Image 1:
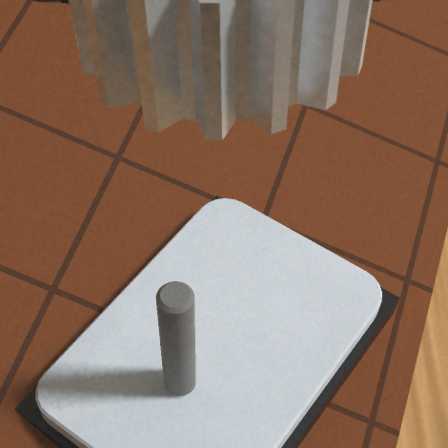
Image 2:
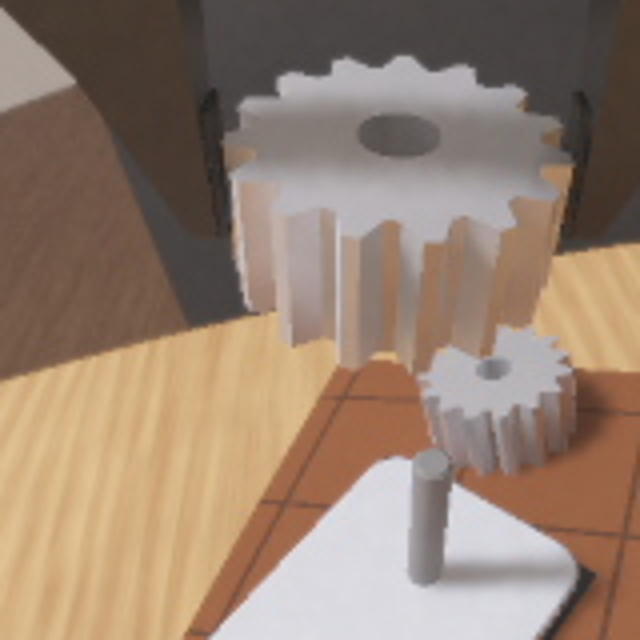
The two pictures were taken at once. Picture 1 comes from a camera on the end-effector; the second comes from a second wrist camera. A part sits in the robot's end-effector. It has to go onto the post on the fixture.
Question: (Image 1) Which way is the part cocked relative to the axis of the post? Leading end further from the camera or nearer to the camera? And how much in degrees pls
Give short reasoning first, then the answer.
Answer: If it were straight, the part would be seen about 51° from end-on
It's seen about 54° from end-on
Its back end leans 54 - 51 = 3° further from the camera, so its leading end points nearer to the camera
Answer: 3° nearer
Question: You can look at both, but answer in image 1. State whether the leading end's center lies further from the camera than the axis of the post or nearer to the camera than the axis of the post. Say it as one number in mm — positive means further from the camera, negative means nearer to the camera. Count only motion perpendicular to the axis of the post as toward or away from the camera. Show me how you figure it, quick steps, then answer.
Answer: Image 1: leading end at (221, 42), post at (175, 294)
Image 2: leading end at (392, 260), post at (433, 461)
Let g be the gap along the axis, d the offset away from image 1's camera, and s the offset to the right in image 1
s ≈ 9.8 mm
In image 1 it looks 42.9 mm out along the axis: 0.55 g + 0.84 d - 0.04 s = 42.9
In image 2 it looks 31.0 mm out along the axis: 0.64 g - 0.77 d - 0.09 s = 31.0
Solving: g = 62.5 mm, d = 10.6 mm
Answer: 10.6
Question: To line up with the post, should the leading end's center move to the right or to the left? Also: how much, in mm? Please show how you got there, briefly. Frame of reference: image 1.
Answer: Leading end at (221, 42), post at (175, 294)
Gap along the axis ≈ 62.9 mm
Pushed straight on, it lands at (216, 256)
Its miss has a component of 41.5 px to the right
Scale that way ≈ 4.24 px/mm
Offset = 41.5 / 4.24 = 9.8 mm
Answer: 9.8 mm left
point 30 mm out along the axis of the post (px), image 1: (170, 213)
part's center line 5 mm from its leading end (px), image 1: (220, 16)
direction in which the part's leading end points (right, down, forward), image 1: [0.05, 0.58, 0.81]
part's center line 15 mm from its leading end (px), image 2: (396, 184)
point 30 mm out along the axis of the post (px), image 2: (440, 361)
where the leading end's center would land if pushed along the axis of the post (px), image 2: (389, 501)
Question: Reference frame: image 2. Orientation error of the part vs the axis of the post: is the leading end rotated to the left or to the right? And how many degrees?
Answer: 2° left
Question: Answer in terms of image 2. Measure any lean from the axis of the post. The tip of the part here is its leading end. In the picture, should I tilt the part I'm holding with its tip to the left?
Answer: No
